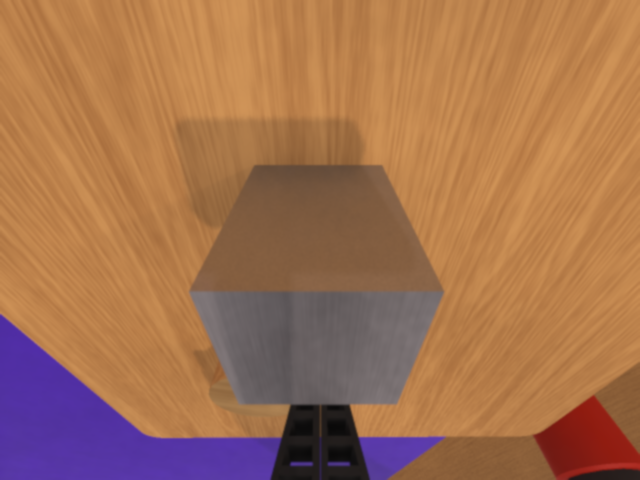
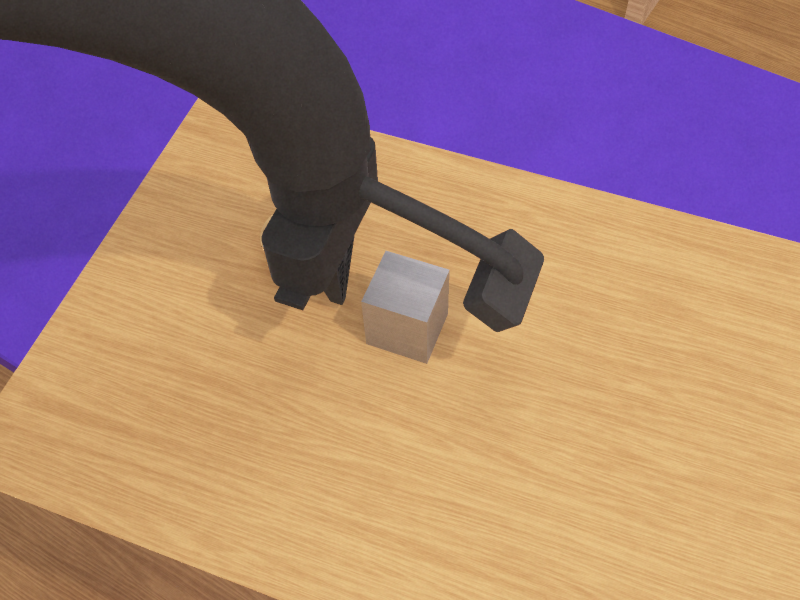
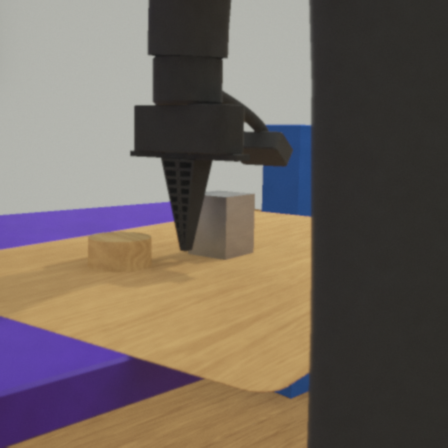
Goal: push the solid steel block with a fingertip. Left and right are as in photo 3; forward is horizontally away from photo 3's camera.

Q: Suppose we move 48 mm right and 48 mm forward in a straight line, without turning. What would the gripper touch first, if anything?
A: The solid steel block
